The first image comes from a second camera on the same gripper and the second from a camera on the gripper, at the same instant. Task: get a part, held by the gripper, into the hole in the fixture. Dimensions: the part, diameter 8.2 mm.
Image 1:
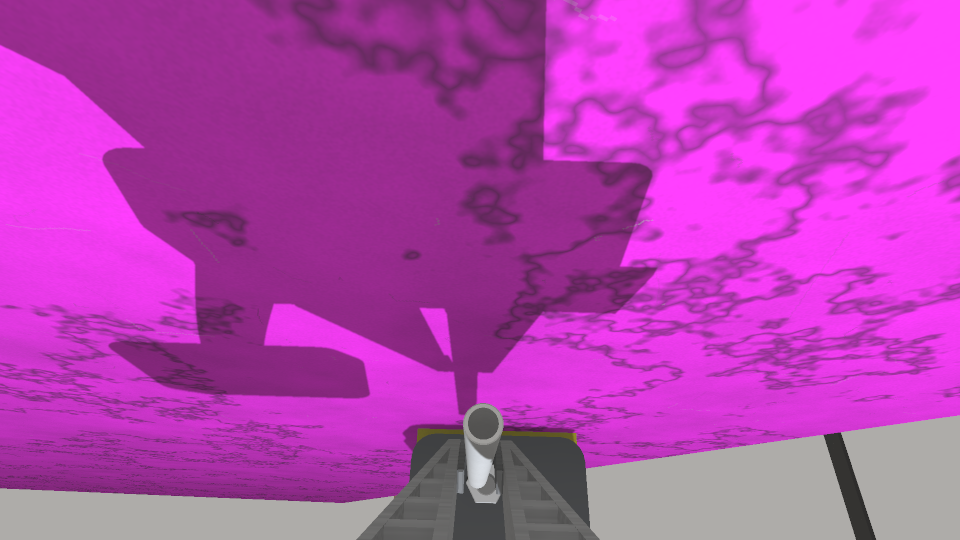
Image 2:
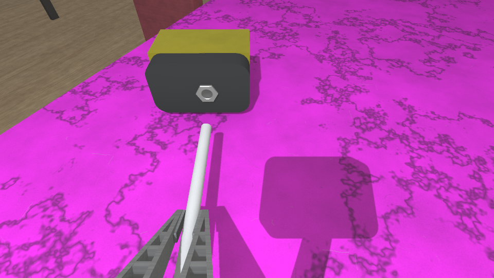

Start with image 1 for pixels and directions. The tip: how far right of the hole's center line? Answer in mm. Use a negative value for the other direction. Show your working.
Tip at (477, 477), hole at (486, 483)
Gap along the axis ≈ 44.0 mm
Pushed straight in, it lands at (477, 485)
Its miss has a component of 9.1 px left
Scale that way ≈ 1.97 px/mm
Offset = 9.1 / 1.97 = 4.6 mm
So: -4.6
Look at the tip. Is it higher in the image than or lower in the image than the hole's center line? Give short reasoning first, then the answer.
Tip at (477, 477), hole at (486, 483)
Gap along the axis ≈ 44.0 mm
Pushed straight in, it lands at (477, 485)
Its miss has a component of 2.1 px down in the image
Scale that way ≈ 2.17 px/mm
Offset = 2.1 / 2.17 = 1.0 mm
So: Lower
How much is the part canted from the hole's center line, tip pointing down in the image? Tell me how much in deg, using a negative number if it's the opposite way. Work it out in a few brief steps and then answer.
Tip at (477, 477)
50 mm back along its center line: (479, 464)
If it were straight, that would be at (478, 464)
The difference has a component of 0.4 px up in the image
At about 3.25 px/mm, that's 0.4 / 3.25 = 0.1 mm
Its rear end leans asin(0.1 / 50) = 0° that way
So: 0
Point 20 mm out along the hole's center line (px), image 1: (487, 479)
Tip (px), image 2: (206, 127)
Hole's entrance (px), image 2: (206, 94)
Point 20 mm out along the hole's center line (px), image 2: (204, 108)
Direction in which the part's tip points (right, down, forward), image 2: [0.00, -0.73, 0.68]
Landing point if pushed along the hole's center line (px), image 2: (211, 93)
